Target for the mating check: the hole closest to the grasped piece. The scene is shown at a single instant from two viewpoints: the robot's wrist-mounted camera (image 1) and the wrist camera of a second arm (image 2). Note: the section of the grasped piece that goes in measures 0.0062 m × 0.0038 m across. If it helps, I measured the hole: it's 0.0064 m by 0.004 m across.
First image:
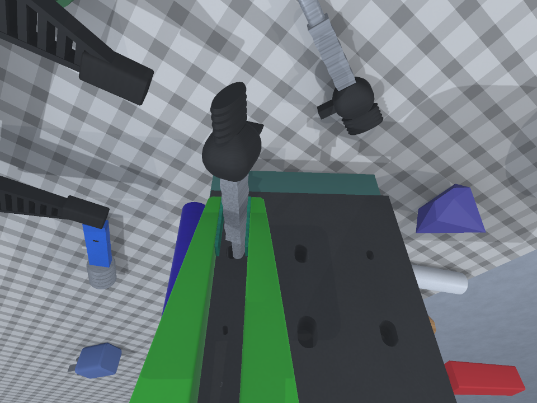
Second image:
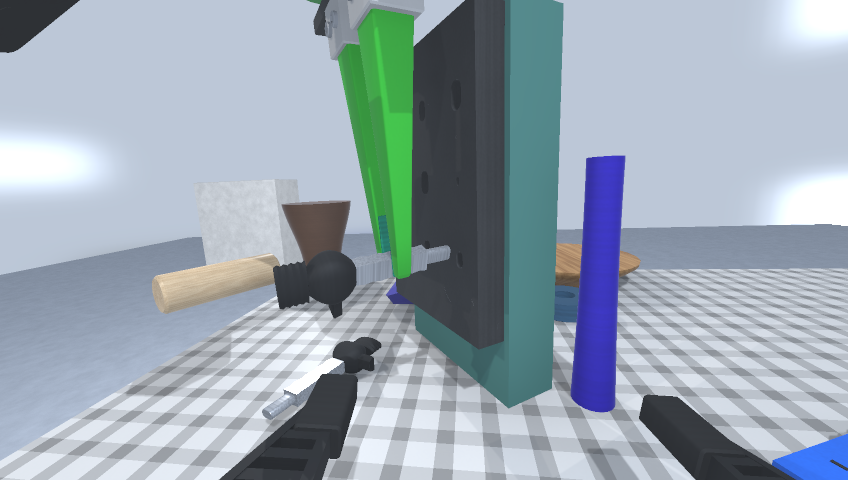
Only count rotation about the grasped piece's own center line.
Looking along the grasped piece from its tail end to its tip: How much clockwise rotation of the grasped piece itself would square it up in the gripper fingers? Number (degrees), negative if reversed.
-20
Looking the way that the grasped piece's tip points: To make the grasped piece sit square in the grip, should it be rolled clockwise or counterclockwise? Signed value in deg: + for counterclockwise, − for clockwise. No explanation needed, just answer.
20
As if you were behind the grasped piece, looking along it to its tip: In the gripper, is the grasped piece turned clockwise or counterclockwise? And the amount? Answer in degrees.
Clockwise, 20°
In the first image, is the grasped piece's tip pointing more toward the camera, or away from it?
Away
